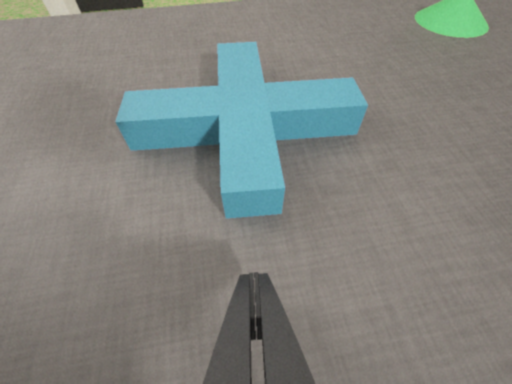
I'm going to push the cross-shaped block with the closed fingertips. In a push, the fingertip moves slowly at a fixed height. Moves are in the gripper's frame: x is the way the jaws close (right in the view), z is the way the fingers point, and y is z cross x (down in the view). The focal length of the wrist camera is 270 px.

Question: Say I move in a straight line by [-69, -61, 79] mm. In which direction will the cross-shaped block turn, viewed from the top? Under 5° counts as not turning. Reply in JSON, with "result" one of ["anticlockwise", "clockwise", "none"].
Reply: {"result": "clockwise"}
